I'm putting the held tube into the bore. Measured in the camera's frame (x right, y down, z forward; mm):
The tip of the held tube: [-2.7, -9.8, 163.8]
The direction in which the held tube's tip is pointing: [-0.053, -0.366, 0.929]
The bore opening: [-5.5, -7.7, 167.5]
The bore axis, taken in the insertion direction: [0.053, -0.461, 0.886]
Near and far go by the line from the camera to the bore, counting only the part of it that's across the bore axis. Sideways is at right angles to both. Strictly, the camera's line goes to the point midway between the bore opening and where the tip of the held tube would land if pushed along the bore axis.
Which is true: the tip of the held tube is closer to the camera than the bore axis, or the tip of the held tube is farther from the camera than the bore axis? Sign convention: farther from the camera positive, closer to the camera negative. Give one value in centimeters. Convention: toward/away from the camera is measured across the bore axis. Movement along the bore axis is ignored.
-0.40
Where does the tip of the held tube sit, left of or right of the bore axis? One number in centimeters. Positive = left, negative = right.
-0.22
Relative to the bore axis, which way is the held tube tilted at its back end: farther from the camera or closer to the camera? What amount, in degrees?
7° closer
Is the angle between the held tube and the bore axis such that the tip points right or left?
Left
